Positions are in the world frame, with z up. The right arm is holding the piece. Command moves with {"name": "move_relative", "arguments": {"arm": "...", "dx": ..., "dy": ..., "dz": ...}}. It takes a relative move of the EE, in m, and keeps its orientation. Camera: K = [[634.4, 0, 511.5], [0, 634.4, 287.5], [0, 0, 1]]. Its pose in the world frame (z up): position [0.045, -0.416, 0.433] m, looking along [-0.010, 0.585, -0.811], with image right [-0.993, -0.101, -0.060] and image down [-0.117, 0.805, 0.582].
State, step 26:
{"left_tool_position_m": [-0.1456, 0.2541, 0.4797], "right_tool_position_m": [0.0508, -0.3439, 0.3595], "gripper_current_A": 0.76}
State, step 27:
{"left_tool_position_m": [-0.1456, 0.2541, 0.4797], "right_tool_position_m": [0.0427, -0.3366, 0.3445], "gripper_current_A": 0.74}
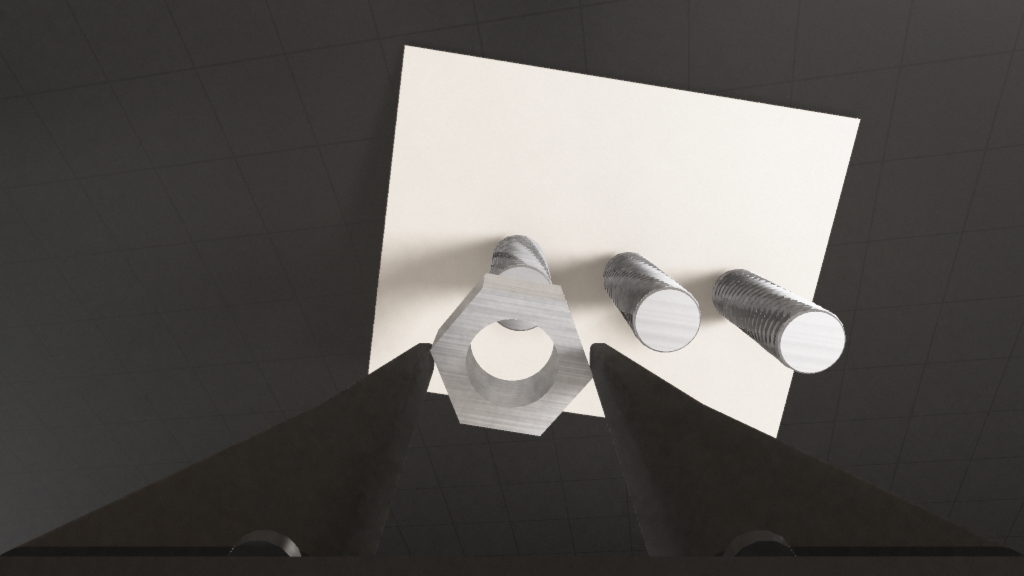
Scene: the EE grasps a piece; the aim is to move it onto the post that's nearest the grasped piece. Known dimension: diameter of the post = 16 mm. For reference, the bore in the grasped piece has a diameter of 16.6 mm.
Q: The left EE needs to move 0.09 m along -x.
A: {"name": "move_relative", "arguments": {"arm": "left", "dx": -0.0900, "dy": 0.0000, "dz": 0.0000}}
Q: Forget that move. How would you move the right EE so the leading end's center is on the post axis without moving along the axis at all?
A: {"name": "move_relative", "arguments": {"arm": "right", "dx": -0.0013, "dy": -0.0044, "dz": -0.0019}}
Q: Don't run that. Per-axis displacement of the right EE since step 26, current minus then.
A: [-0.0081, 0.0073, -0.0150]
